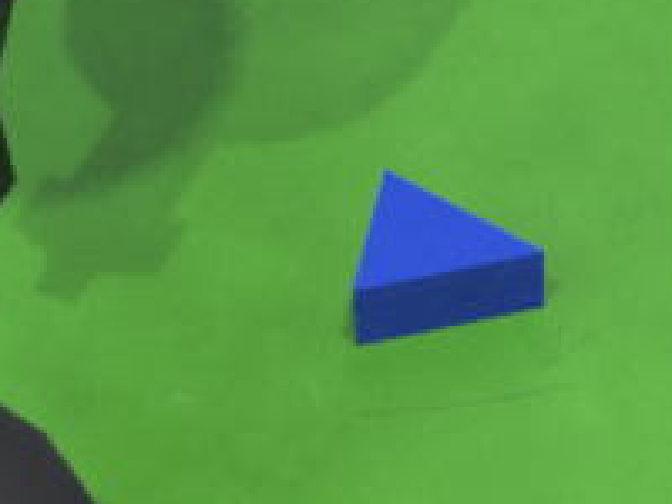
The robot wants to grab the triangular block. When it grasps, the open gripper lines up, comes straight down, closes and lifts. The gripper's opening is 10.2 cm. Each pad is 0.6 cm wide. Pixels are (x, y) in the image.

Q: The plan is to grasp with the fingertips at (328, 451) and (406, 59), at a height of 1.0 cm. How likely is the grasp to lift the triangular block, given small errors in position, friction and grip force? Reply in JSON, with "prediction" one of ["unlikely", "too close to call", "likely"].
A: {"prediction": "too close to call"}
